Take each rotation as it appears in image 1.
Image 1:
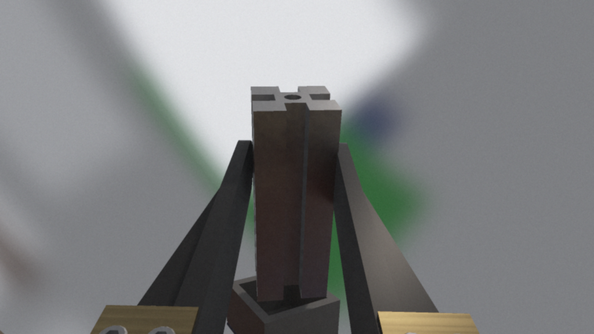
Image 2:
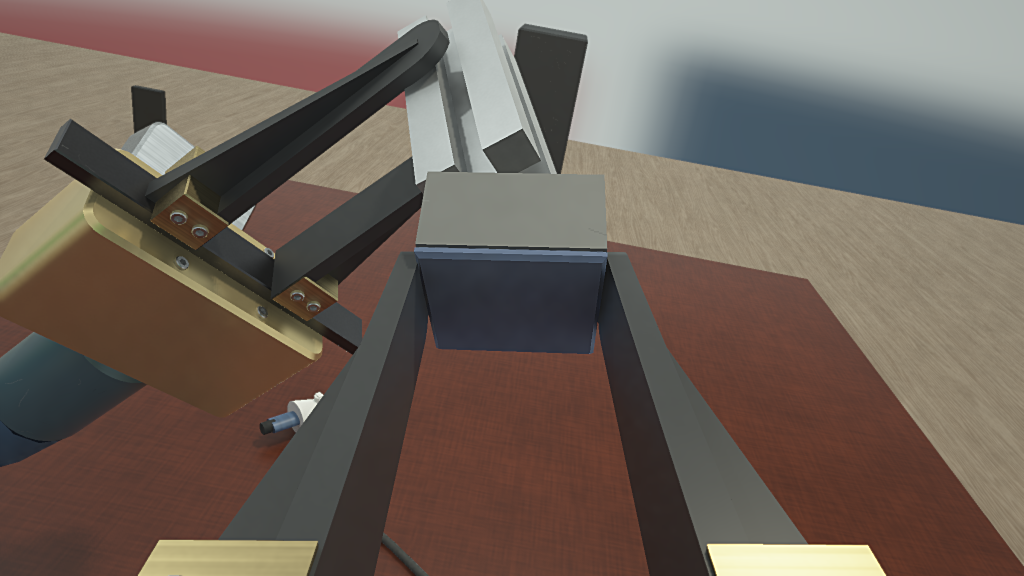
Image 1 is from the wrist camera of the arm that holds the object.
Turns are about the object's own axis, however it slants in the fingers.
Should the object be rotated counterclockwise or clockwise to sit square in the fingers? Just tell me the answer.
Clockwise
